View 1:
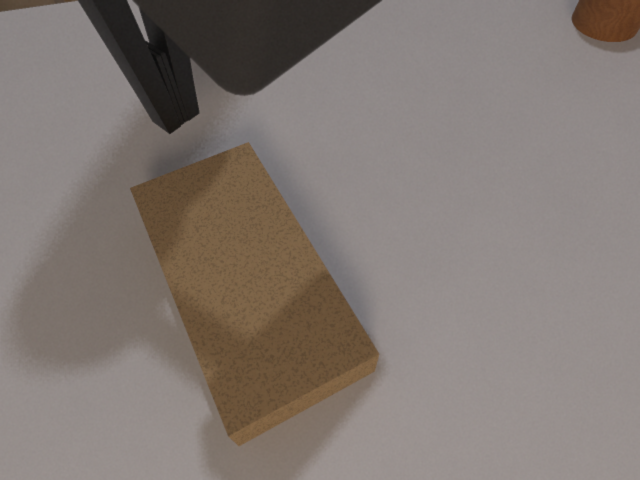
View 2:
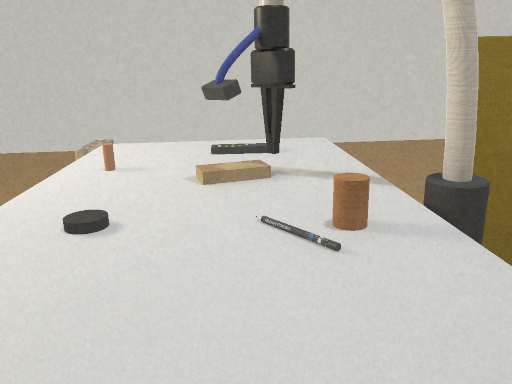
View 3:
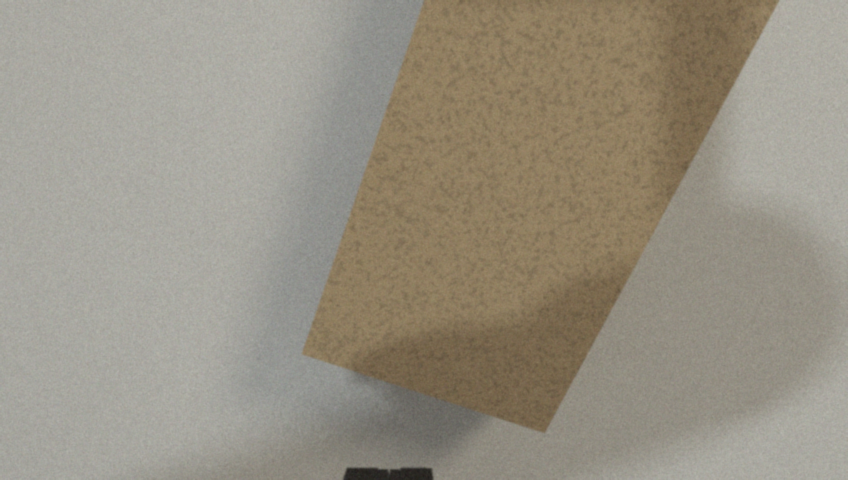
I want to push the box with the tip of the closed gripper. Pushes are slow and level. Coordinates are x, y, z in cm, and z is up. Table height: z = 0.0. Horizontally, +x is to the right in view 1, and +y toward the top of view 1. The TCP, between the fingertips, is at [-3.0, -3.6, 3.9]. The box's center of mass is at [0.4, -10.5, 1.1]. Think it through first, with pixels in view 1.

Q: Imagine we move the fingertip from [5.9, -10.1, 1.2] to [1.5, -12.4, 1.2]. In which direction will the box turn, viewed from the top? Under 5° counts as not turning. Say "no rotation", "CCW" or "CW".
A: Center of mass: [244, 273]
Path: [368, 265] to [266, 313]
Looking along the push, its line passes 2.2 cm left of the center of mass.
Pushing on the left turns it clockwise.
Answer: CW
